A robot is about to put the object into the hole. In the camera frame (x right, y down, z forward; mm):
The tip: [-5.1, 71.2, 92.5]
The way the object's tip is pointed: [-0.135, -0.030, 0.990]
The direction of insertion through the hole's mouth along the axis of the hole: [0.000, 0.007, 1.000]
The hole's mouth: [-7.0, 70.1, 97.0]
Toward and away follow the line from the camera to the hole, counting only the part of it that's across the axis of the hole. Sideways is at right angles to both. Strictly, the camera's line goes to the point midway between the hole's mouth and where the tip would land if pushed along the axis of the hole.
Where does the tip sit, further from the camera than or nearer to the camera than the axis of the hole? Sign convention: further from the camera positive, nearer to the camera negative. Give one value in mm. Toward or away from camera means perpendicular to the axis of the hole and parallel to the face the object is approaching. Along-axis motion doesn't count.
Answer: 1

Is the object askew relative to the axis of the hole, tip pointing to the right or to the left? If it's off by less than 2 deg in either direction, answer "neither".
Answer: left

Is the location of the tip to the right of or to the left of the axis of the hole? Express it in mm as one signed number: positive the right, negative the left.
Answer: 2

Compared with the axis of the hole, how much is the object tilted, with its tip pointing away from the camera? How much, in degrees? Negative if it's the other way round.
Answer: -1
